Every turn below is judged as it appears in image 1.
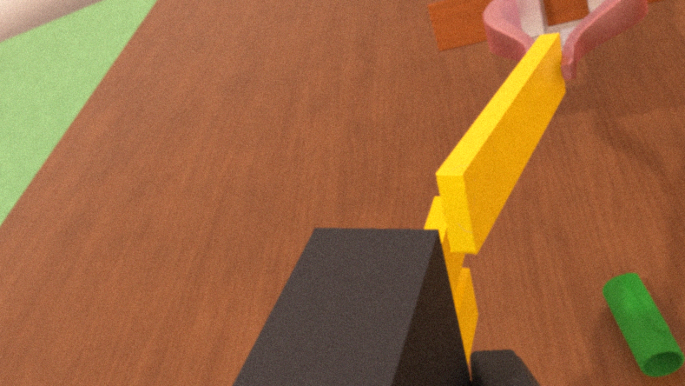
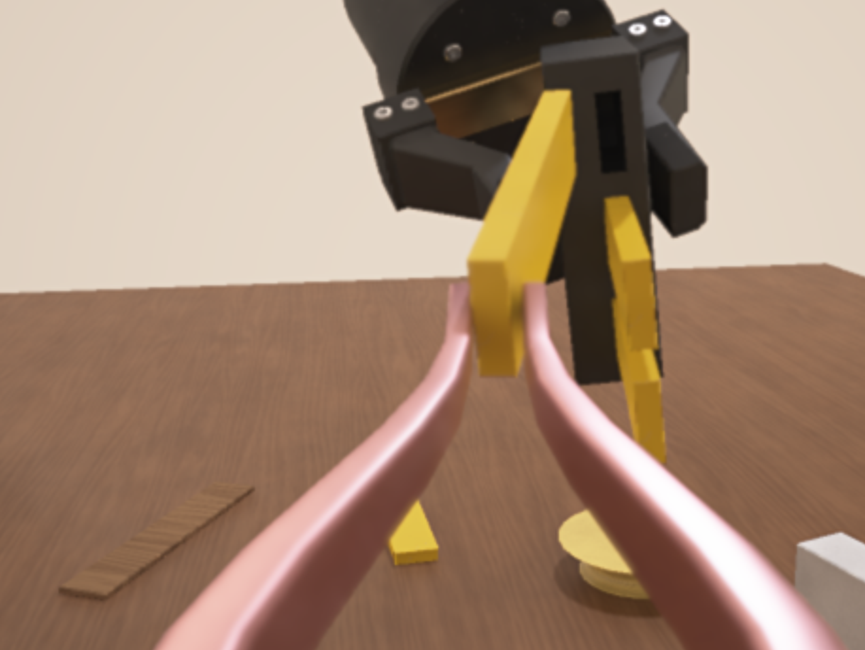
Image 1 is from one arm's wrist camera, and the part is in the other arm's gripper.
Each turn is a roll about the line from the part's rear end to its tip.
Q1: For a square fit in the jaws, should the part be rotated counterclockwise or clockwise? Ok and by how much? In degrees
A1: counterclockwise, 5°

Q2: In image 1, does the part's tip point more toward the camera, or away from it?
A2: toward
